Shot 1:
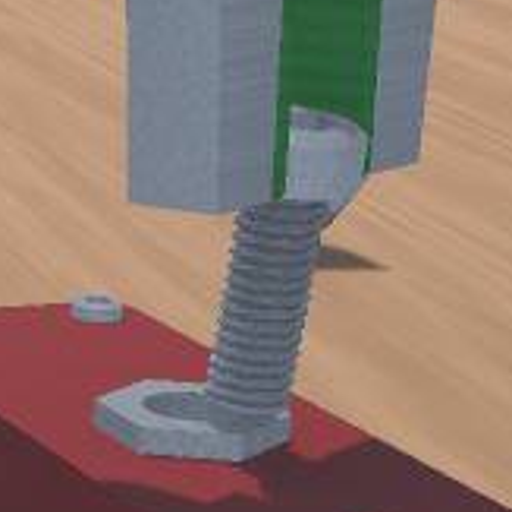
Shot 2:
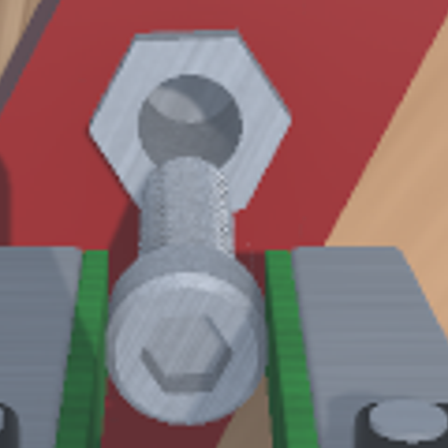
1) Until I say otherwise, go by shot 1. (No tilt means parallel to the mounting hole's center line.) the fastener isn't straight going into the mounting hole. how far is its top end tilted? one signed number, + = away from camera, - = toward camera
-2.7°
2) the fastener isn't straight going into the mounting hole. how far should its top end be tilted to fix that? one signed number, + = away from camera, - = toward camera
+2.7°
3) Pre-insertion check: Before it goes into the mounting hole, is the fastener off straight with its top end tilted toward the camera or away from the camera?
Its top end is tilted 2.7° toward the camera.
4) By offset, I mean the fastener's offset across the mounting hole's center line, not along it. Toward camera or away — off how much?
3 mm toward the camera.
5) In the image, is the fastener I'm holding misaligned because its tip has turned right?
No
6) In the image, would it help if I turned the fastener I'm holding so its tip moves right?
Yes
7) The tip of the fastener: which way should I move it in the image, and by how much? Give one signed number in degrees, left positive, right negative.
-4.3°
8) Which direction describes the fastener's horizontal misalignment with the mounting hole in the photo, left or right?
Right
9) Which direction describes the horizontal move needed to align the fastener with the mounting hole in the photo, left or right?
Left
